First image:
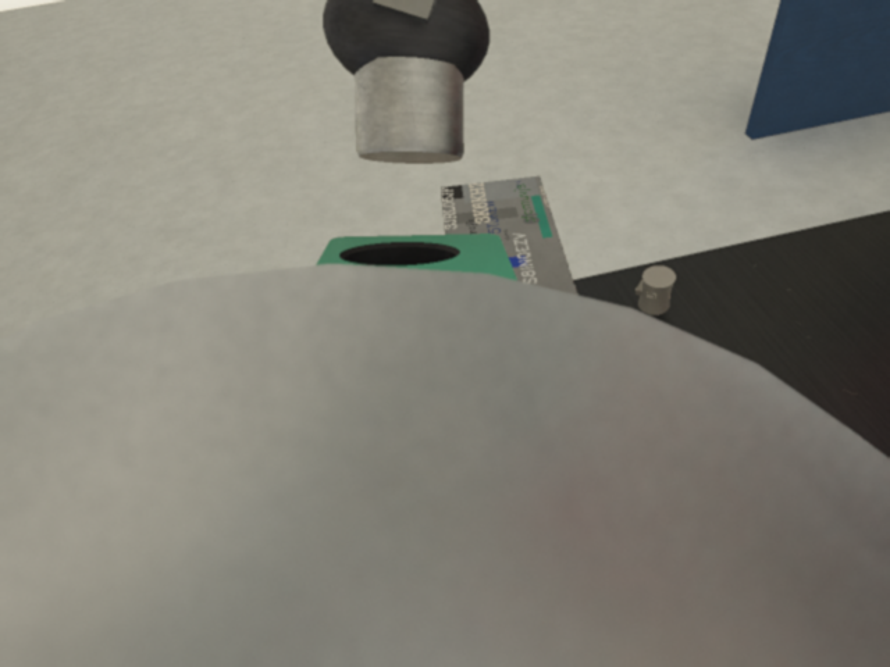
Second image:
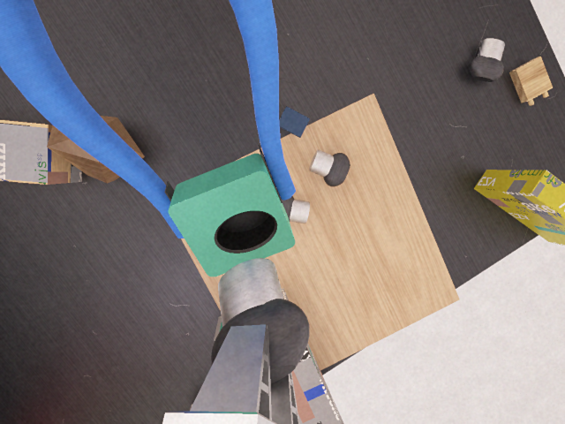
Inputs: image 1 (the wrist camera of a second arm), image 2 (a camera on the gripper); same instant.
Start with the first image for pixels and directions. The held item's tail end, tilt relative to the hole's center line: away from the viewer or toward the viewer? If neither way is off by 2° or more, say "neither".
Away
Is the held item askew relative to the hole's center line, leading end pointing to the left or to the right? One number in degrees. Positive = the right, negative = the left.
-1
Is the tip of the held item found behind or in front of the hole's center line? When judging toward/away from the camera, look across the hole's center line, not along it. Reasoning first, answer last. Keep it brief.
The first image: leading end at [411, 157], hole at [399, 253]
The second image: leading end at [246, 274], hole at [245, 232]
Let g be the gap along the axis, d the offset away from the first image's camera, and s the offset to the right in the first image
s ≈ 3.4 mm
In the first image it looks 21.1 mm out along the axis: 0.96 g + 0.28 d = 21.1
In the second image it looks 16.0 mm out along the axis: 0.53 g + 0.79 d + 0.31 s = 16.0
Solving: g = 20.5 mm, d = 5.2 mm
So: Behind
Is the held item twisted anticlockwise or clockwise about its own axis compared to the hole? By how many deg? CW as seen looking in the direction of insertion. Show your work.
Across its leading end, its midline runs from [359, 155] to [459, 160]
Matched to the hole, that would run from [359, 158] to [462, 157]
So it's rolled about 16° anticlockwise
So: 16° anticlockwise
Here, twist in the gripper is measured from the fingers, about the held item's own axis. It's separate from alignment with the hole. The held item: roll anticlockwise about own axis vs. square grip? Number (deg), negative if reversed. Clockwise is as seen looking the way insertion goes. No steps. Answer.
16
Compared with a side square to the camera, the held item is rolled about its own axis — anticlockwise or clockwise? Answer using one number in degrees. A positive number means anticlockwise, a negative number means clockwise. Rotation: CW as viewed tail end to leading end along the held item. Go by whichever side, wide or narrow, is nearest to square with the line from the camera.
14
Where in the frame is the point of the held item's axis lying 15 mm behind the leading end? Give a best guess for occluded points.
[409, 88]
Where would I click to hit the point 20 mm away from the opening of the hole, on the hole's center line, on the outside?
[395, 163]
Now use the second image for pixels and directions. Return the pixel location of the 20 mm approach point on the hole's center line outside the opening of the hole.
[248, 260]
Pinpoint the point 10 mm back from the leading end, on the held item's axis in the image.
[250, 297]
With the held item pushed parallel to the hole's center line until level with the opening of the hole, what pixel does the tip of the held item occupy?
[243, 244]
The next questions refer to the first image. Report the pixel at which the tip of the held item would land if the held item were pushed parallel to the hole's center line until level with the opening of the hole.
[414, 246]
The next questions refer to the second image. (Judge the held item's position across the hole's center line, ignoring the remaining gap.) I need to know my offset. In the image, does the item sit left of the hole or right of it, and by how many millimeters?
Left of it, 1.3 mm
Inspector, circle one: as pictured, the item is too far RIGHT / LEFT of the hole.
Left
